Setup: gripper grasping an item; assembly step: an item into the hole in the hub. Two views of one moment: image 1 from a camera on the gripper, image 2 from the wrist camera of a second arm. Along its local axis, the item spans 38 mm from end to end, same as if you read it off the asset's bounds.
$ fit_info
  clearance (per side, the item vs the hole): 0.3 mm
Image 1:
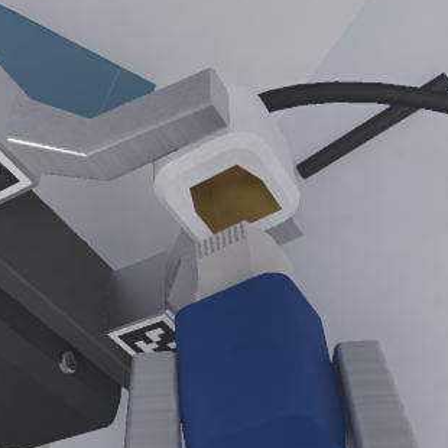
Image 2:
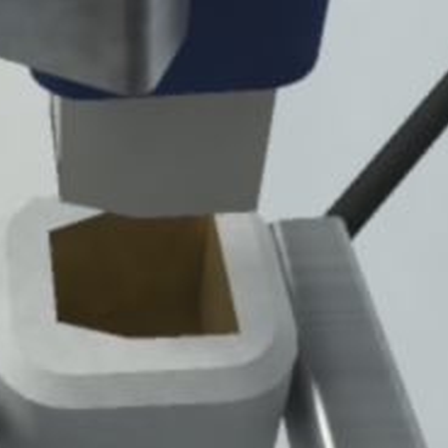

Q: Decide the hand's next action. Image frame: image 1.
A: It's lined up and straight, so slide it straight in.
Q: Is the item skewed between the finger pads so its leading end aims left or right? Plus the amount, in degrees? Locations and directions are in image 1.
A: 0°
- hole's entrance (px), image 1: (231, 201)
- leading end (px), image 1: (238, 254)
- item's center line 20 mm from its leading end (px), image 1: (252, 351)
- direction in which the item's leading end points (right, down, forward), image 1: [-0.02, -0.76, 0.65]
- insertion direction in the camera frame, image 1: [-0.02, -0.76, 0.65]
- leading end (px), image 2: (147, 153)
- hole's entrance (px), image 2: (138, 270)
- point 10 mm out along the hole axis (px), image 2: (144, 183)
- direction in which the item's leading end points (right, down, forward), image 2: [0.08, 0.68, 0.73]
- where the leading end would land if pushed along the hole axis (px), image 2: (138, 270)
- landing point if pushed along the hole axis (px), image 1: (231, 201)
